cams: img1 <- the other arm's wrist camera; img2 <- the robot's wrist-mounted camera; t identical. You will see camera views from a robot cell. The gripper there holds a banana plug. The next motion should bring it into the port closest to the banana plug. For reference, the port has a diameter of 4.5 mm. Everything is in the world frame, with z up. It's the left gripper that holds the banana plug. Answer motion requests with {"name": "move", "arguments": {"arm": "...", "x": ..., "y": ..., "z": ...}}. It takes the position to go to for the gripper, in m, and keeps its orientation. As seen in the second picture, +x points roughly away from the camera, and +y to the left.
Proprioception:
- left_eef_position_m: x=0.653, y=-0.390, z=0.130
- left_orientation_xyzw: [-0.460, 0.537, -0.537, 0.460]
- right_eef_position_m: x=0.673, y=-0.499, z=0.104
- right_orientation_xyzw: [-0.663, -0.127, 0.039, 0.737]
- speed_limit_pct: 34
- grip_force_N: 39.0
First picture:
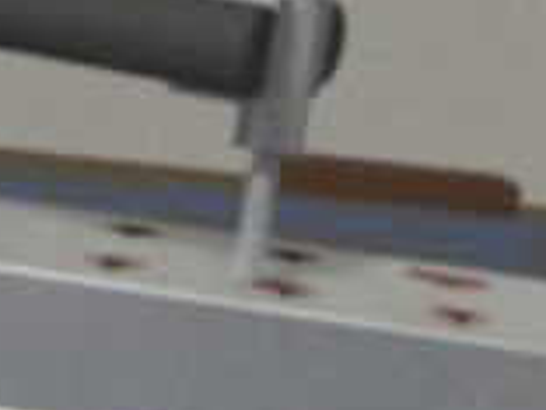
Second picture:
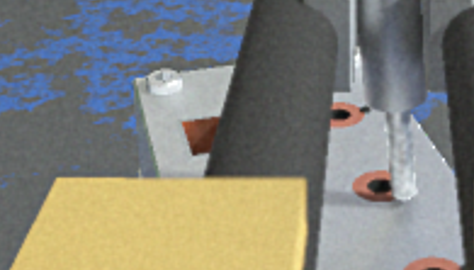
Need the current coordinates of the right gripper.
x=0.673, y=-0.499, z=0.104
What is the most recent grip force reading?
39.0 N
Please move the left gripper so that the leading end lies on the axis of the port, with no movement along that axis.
{"name": "move", "arguments": {"arm": "left", "x": 0.658, "y": -0.387, "z": 0.130}}
